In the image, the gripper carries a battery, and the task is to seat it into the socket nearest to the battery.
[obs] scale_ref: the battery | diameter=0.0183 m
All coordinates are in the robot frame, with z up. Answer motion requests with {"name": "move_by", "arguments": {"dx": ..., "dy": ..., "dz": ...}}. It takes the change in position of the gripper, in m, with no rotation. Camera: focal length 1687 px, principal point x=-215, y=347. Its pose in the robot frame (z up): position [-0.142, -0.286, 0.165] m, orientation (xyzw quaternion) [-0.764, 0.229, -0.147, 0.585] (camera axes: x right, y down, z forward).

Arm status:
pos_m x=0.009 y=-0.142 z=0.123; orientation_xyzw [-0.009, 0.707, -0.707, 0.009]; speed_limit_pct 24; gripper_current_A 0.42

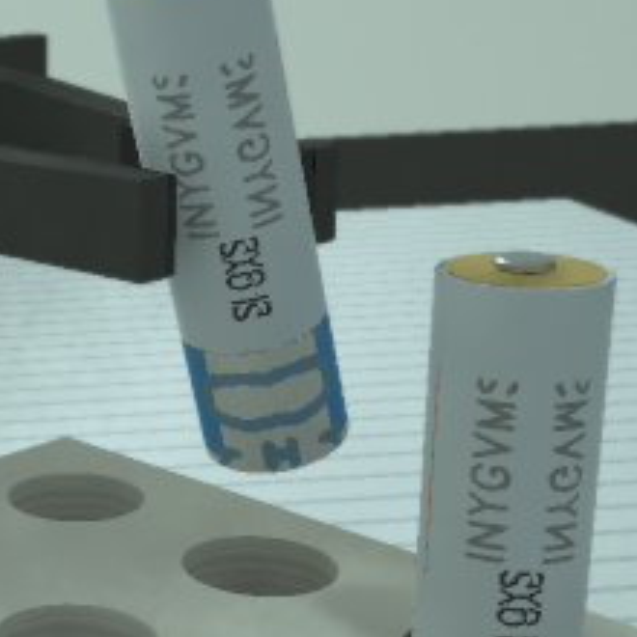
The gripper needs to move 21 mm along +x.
{"name": "move_by", "arguments": {"dx": 0.021, "dy": 0.000, "dz": 0.000}}
